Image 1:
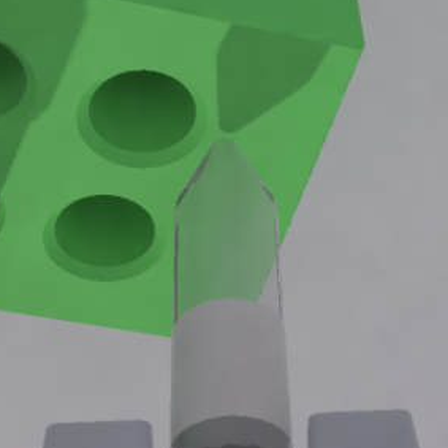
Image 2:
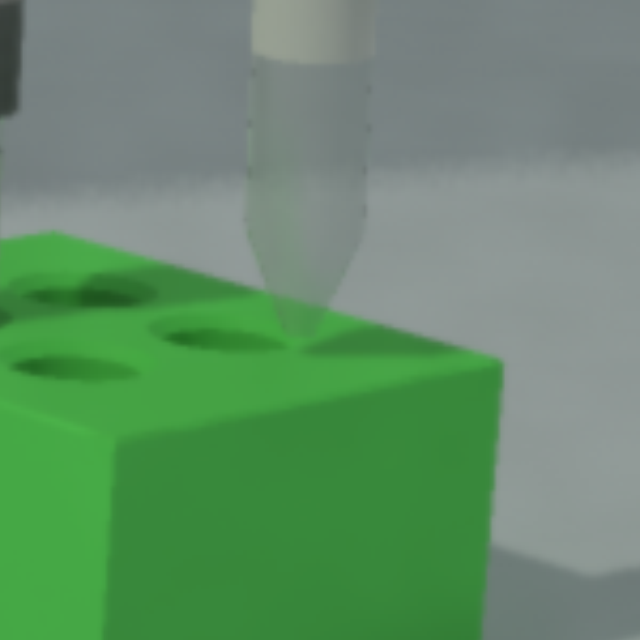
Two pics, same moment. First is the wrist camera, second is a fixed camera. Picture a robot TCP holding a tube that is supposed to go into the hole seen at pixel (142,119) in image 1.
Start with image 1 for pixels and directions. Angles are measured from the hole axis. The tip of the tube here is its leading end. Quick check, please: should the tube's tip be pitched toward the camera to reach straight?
No
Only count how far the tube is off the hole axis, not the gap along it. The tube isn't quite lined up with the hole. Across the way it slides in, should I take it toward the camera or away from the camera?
toward
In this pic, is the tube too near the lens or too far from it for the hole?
Too far
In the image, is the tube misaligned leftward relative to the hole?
No
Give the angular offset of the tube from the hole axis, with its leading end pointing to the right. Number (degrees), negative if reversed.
0.2
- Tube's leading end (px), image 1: (224, 147)
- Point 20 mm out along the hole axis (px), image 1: (136, 275)
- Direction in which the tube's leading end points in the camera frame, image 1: [-0.05, -0.64, 0.77]
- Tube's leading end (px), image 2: (299, 333)
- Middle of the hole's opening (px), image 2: (225, 332)
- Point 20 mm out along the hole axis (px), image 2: (242, 82)
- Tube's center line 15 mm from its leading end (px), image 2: (308, 144)
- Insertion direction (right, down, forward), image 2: [-0.07, 0.97, 0.23]
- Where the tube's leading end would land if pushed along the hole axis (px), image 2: (298, 354)
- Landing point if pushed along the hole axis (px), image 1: (223, 135)
